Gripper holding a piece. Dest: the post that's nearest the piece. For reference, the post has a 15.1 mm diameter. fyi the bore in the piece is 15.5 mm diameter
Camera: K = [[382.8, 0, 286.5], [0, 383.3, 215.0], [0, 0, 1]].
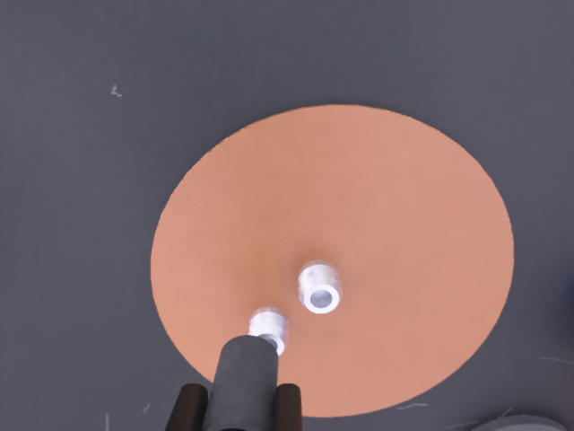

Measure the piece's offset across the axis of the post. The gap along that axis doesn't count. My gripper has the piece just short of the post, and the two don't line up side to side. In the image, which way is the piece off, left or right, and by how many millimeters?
Left, 5.7 mm
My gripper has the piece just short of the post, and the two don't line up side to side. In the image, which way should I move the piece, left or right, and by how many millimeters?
Right, 5.7 mm
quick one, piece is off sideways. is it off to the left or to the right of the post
to the left
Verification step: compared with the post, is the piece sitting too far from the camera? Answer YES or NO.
NO
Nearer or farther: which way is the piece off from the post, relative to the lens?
Nearer
